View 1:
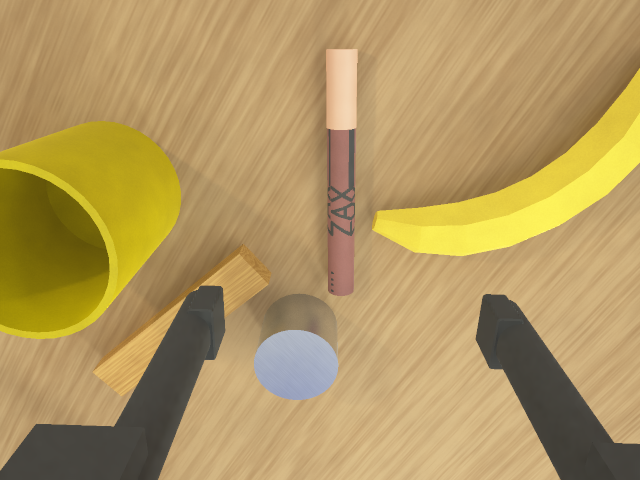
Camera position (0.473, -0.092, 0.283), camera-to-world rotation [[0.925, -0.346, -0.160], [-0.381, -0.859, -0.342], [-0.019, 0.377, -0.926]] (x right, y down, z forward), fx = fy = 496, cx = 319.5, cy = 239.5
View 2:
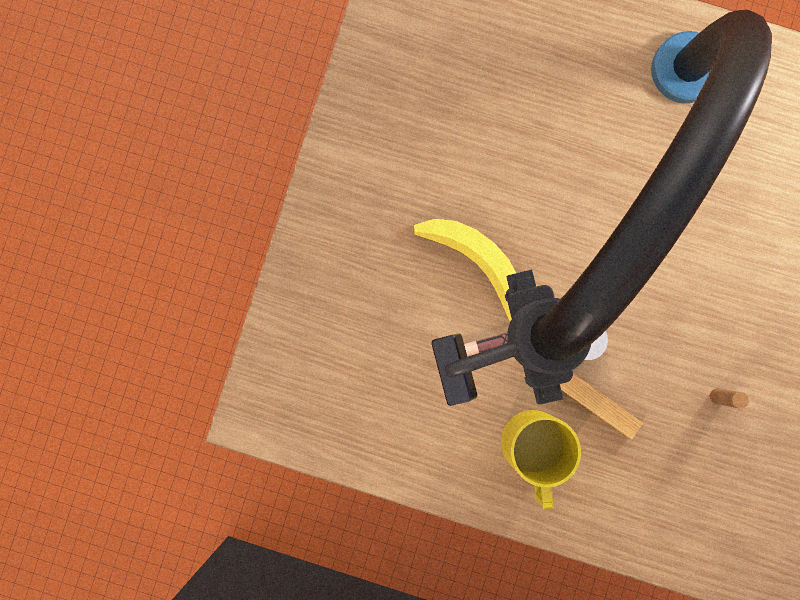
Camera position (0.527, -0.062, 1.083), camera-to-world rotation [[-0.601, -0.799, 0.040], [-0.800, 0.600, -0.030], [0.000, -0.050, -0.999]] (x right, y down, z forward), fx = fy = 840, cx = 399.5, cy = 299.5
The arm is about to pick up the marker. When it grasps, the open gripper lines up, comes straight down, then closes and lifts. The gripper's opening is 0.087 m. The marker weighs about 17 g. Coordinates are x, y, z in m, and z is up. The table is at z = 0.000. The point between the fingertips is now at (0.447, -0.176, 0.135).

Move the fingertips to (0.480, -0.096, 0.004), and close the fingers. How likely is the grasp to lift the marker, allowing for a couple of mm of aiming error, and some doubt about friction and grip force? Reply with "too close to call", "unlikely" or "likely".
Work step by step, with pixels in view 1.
Open fingertips: (261, 38) and (428, 42)
Their height above the table: 0.004 m
Way in: clear.
The fingers overlap it by 0.012 m from their tips.
Width at the pads: 0.015 m
Once gripped, the pads press on it head-on.
Weight: about 17 g
Center of mass: (341, 180), 0.069 m horizontally from the middle of where it's gripped
The pads can hold that.
Answer: likely

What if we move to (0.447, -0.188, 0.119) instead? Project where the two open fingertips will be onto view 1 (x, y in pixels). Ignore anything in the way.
(247, 314) and (475, 321)

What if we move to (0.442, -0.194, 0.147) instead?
(225, 376) and (486, 384)

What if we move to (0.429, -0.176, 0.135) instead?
(177, 326) and (427, 334)

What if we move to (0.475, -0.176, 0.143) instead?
(296, 294) and (569, 302)
